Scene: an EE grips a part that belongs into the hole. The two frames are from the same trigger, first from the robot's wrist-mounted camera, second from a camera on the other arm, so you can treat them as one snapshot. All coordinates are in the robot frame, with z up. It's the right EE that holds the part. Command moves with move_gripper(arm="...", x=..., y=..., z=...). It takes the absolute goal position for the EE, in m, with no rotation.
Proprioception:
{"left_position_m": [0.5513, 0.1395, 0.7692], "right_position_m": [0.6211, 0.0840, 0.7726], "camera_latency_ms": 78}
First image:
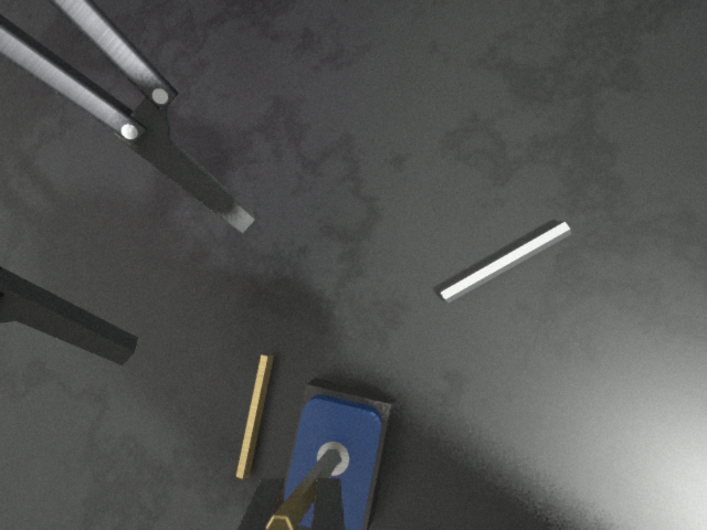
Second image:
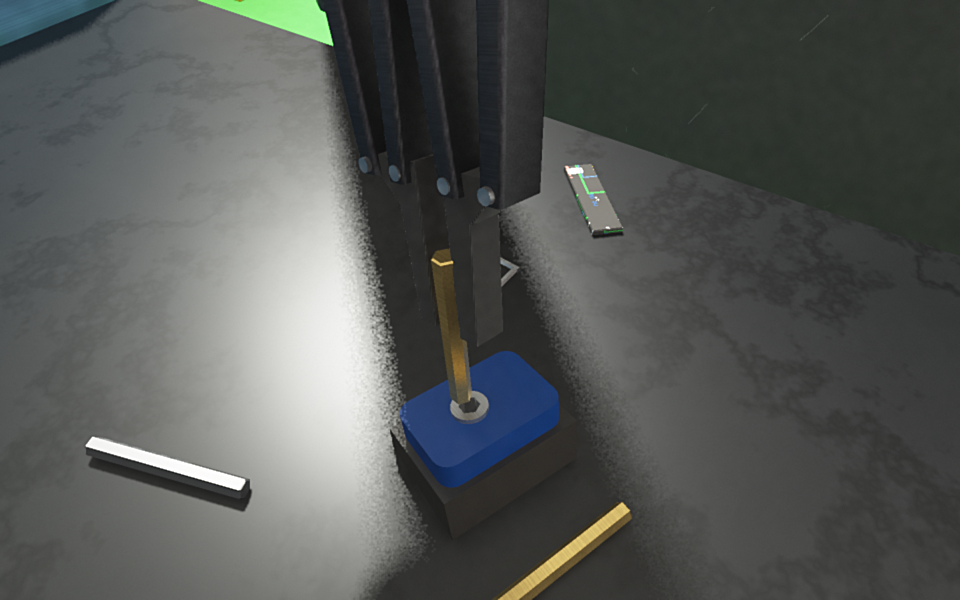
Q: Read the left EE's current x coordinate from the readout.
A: 0.5513
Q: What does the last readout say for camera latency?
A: 78 ms
